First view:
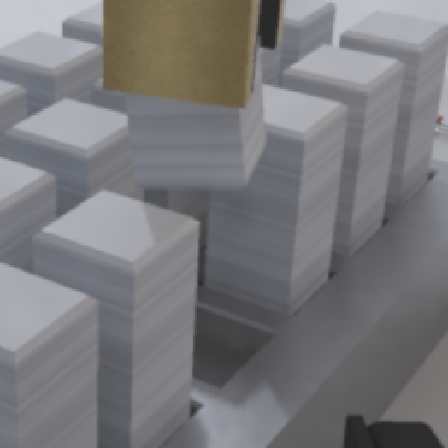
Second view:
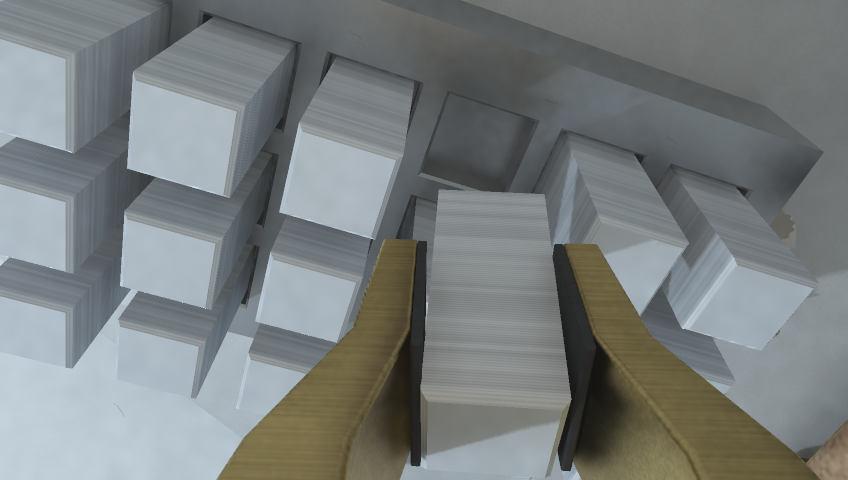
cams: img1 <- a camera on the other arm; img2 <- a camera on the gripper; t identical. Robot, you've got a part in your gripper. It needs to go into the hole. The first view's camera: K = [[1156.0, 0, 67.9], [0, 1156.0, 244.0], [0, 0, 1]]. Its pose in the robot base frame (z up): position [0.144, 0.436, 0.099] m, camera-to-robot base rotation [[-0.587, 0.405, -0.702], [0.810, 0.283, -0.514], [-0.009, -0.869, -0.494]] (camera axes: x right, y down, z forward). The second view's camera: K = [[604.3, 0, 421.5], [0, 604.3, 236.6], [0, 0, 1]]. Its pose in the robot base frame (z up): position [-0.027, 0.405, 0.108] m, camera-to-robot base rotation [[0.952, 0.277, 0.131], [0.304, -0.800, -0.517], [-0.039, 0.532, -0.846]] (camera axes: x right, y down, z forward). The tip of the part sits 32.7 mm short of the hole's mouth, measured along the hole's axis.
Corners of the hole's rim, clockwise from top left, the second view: [449, 94], [535, 122], [501, 198], [421, 173]
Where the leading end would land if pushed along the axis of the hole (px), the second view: [479, 151]
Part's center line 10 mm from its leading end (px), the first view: [197, 110]
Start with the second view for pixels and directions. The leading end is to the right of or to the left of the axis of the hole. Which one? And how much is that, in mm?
Right, 0.5 mm
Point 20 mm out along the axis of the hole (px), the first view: [203, 237]
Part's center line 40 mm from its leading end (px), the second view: [489, 434]
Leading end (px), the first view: [202, 169]
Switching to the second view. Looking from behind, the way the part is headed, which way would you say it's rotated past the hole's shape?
Counterclockwise.
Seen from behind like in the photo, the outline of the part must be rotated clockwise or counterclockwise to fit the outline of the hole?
clockwise
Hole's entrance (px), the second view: [476, 149]
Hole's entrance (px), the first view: [197, 338]
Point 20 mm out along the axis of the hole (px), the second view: [480, 191]
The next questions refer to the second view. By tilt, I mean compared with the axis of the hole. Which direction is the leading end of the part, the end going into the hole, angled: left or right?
right
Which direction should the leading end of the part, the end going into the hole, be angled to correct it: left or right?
left
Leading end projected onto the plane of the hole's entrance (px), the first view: [193, 339]
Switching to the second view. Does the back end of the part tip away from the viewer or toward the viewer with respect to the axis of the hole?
Away
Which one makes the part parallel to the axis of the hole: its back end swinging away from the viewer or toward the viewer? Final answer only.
Toward
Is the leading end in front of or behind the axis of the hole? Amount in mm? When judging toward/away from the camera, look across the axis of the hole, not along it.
Behind, 0.7 mm
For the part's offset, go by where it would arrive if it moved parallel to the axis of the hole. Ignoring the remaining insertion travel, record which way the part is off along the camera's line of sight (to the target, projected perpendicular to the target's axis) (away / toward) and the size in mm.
Away, 0.7 mm
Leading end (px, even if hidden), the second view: [487, 228]
